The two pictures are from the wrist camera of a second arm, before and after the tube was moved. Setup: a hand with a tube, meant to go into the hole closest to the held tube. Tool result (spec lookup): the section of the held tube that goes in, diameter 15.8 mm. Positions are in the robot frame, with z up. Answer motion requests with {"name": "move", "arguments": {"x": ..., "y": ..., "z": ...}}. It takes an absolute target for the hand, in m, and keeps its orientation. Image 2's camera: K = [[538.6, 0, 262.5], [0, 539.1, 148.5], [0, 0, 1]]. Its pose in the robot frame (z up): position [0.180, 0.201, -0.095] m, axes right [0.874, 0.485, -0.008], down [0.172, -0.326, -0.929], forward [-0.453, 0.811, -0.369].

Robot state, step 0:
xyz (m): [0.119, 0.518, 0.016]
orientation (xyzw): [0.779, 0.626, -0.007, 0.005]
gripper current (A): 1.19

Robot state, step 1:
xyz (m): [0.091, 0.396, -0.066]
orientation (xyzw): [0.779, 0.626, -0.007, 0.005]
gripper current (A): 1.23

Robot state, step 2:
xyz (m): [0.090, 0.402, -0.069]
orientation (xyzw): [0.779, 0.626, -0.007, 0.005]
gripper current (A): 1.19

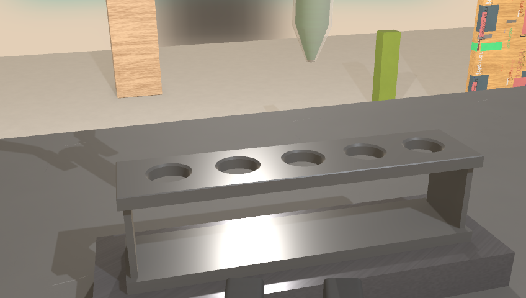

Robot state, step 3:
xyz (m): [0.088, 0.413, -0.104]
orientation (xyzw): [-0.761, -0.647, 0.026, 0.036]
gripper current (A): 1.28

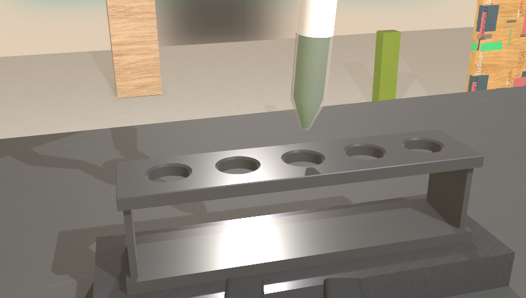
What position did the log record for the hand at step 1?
[0.091, 0.396, -0.066]
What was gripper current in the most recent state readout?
1.28 A
